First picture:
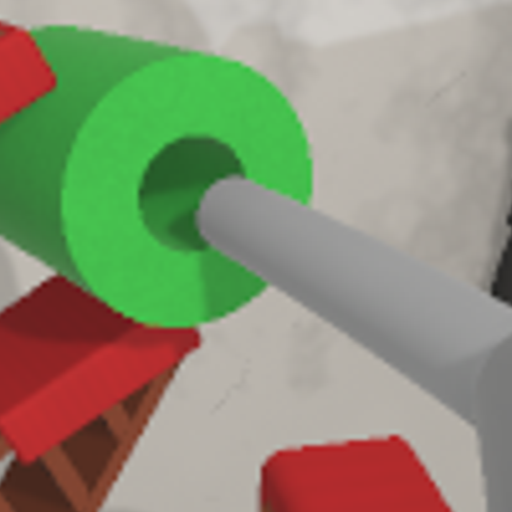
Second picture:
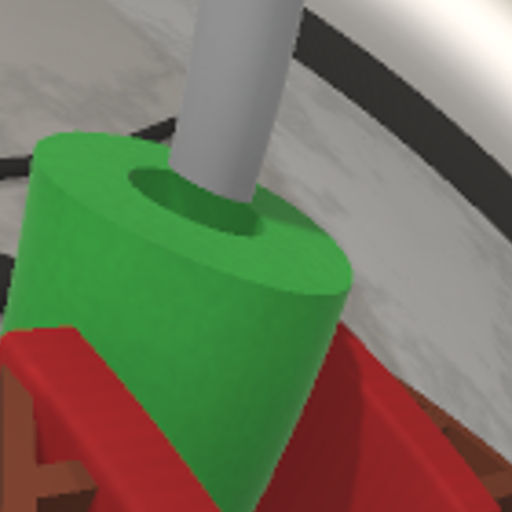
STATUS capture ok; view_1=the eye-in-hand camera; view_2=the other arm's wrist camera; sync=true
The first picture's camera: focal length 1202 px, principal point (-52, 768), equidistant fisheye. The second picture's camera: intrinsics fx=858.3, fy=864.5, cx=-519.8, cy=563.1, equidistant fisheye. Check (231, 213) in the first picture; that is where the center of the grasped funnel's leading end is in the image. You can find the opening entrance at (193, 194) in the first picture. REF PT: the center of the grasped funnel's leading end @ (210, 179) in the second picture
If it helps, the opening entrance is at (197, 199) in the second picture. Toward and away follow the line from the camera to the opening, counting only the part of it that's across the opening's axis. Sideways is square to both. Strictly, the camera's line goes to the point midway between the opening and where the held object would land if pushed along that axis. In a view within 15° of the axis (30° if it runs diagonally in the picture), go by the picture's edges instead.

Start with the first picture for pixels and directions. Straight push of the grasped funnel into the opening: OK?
No. Swing the grasped funnel's rear end 2.3° up in the image, pivoting on its tip. Shift the grasped funnel 3.6 mm towards the camera. Then push it straight in.
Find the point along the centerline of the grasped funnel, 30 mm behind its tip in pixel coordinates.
(474, 354)
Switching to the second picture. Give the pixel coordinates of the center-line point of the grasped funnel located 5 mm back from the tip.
(227, 112)
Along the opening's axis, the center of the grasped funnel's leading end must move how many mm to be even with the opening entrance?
0.7 mm
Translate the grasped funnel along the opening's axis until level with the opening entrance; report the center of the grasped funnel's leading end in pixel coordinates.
(208, 188)
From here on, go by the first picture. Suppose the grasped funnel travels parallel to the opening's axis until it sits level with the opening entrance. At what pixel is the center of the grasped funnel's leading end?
(226, 211)
